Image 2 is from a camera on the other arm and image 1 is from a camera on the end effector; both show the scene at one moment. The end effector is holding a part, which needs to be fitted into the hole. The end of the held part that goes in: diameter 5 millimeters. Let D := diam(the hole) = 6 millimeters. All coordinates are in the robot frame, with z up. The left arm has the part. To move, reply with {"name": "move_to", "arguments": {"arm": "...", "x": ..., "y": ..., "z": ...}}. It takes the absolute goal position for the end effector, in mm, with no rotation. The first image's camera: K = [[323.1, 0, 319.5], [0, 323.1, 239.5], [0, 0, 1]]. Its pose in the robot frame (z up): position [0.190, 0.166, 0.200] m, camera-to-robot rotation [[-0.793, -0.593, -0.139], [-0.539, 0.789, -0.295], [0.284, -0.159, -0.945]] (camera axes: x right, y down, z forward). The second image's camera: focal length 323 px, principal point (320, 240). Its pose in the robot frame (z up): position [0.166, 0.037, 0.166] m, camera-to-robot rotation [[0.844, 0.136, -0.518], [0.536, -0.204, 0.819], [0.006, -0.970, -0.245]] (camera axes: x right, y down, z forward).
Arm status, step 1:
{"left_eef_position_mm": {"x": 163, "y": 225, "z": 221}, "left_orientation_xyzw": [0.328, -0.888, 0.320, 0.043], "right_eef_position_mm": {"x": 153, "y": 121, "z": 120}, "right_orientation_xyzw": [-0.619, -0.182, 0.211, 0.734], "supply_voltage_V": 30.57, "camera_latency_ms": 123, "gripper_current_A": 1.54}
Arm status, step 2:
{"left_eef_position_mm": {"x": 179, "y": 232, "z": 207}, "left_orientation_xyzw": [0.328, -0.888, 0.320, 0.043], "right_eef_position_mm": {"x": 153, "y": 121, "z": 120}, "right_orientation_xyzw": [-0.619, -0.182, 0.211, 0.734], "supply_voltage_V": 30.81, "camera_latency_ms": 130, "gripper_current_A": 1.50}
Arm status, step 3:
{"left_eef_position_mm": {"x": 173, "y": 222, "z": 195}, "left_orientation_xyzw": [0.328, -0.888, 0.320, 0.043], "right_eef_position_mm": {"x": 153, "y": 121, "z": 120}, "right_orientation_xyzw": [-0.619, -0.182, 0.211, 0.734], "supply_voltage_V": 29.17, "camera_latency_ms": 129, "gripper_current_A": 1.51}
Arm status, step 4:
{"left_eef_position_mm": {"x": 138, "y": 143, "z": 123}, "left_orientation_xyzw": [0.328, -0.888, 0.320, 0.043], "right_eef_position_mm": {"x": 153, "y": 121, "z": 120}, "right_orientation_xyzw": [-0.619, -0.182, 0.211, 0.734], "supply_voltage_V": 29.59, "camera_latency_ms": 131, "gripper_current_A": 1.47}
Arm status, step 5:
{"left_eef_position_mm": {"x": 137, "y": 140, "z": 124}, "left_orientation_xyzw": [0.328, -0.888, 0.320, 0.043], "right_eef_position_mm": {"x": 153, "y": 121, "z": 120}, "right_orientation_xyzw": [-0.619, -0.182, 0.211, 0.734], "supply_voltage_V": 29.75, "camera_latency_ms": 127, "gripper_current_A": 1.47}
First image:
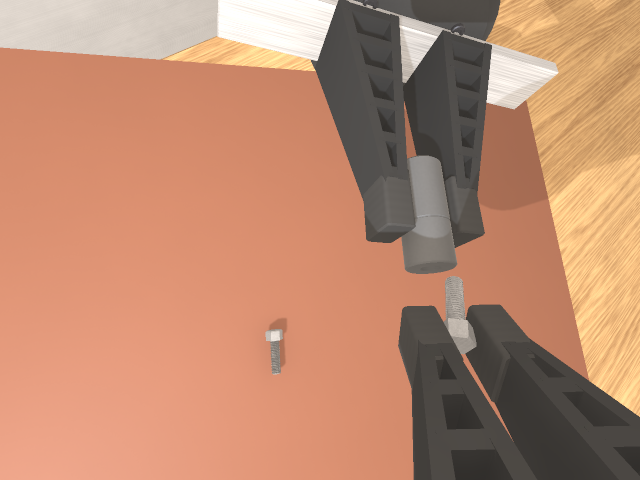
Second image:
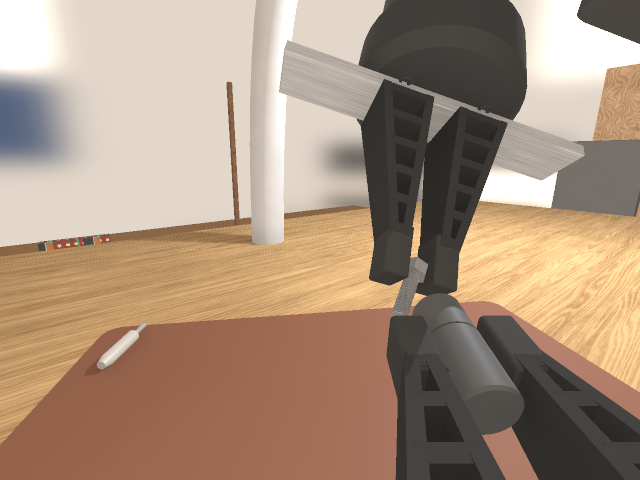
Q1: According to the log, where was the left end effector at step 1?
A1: {"x": 163, "y": 225, "z": 221}
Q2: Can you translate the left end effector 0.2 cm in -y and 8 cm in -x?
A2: {"name": "move_to", "arguments": {"arm": "left", "x": 57, "y": 138, "z": 124}}
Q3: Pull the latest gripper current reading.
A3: 1.47 A
